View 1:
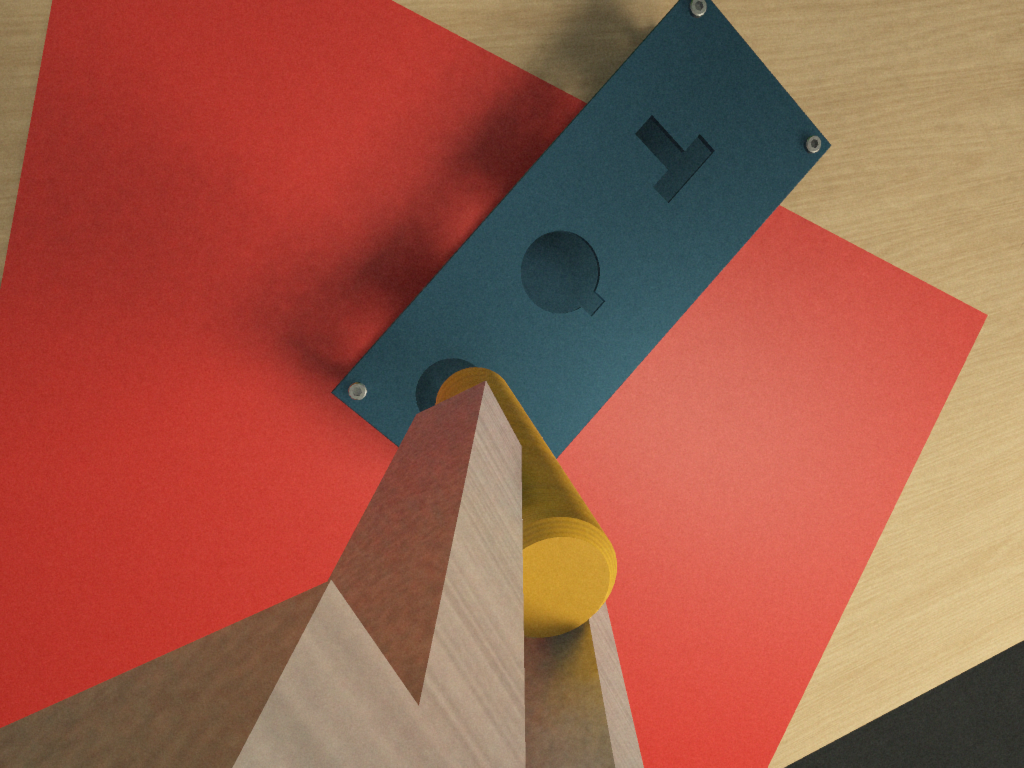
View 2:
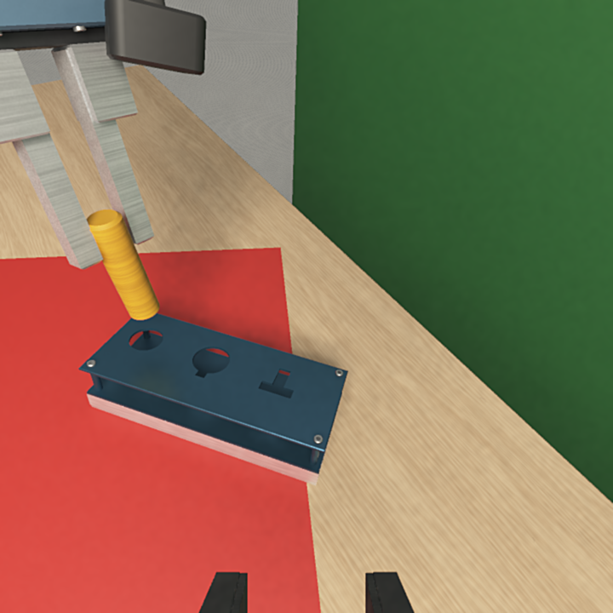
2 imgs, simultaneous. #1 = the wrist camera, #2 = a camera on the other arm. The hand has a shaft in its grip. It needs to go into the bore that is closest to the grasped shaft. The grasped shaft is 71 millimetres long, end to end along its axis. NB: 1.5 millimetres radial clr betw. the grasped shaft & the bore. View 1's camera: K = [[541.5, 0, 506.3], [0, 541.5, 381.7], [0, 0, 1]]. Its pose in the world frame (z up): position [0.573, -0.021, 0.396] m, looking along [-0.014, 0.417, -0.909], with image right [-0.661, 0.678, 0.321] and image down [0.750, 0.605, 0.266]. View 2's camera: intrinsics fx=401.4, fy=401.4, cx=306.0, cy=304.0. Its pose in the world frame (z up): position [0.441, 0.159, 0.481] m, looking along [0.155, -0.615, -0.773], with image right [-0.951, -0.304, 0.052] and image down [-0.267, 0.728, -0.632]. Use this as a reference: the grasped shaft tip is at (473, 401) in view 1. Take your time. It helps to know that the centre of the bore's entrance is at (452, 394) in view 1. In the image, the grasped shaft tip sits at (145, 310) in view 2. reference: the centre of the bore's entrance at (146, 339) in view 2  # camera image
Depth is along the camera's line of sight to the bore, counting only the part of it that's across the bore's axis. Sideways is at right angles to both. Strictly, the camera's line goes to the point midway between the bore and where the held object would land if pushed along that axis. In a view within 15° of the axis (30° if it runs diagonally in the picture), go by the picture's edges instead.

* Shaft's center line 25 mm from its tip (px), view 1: (490, 442)
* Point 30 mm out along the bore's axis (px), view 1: (460, 412)
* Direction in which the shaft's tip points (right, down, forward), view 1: [-0.20, -0.31, 0.93]
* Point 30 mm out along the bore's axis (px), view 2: (140, 305)
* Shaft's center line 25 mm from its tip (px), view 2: (132, 282)
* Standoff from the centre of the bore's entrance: 27.9 mm
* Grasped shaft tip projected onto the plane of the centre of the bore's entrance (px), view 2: (150, 341)
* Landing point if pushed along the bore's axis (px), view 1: (464, 387)
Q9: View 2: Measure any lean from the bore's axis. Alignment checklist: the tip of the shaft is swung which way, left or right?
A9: right
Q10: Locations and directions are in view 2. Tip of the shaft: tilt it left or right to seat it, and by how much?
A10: Left by 11°
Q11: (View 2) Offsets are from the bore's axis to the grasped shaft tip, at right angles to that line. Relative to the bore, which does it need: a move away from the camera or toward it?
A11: away
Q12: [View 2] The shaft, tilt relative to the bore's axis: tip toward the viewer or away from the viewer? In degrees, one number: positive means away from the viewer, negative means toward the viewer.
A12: 3
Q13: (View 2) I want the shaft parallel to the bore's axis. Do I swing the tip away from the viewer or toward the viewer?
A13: Toward
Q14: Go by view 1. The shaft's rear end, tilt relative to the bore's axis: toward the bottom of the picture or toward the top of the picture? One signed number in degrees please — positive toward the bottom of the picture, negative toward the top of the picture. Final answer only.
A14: 11
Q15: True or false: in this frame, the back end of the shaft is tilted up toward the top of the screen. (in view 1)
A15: False
